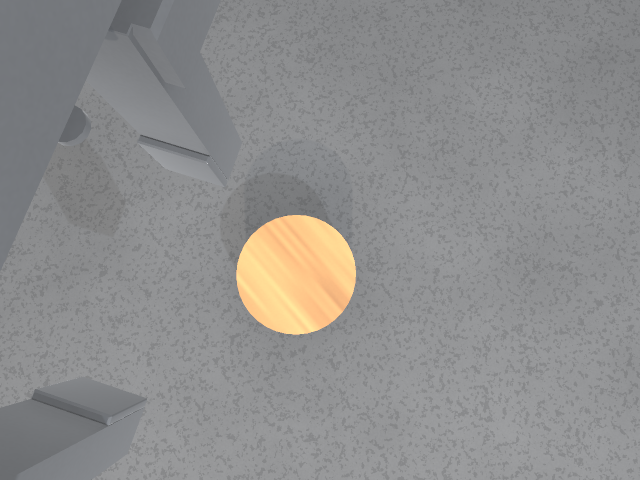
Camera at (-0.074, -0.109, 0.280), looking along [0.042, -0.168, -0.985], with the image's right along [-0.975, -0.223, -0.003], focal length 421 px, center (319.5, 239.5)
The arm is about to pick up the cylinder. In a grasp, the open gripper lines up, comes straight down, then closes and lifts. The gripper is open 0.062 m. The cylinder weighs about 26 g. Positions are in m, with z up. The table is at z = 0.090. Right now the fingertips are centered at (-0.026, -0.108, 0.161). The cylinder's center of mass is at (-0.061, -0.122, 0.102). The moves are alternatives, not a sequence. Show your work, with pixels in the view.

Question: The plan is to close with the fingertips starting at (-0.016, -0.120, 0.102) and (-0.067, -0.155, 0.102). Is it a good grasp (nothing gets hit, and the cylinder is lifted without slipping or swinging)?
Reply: Open fingertips: (194, 257) and (329, 205)
Their height above the table: 0.012 m
Way in: clear.
The fingers overlap it by 0.012 m from their tips.
They meet a corner or a slope.
That's too steep for friction to hold.
Answer: No

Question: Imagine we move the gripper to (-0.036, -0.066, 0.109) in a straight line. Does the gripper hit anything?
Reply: Path of the gripper's tip: (157, 278) to (200, 399)
Height above the table: 0.071 m to 0.019 m
After 0.059 m, a finger hits the cylinder at (249, 311).
Answer: Yes.

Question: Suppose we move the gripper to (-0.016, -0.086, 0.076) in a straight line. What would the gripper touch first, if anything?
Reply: Path of the gripper's tip: (157, 278) to (192, 334)
Height above the table: 0.071 m to -0.014 m
After 0.074 m, a finger hits the table at (194, 252).
Answer: The table

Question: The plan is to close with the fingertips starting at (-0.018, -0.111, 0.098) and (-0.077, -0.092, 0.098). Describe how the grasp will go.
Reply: Open fingertips: (196, 279) and (319, 355)
Their height above the table: 0.008 m
Way in: clear.
The fingers overlap it by 0.017 m from their tips.
They only catch its edge, so the first finger pushes it aside.
Answer: A finger catches its edge, and pushes it aside.

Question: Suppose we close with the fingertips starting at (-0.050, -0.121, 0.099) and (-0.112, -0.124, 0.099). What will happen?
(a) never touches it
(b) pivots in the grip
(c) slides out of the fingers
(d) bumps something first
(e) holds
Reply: Open fingertips: (272, 272) and (415, 297)
Their height above the table: 0.009 m
Way in: a finger hits the cylinder at (267, 262).
Answer: d
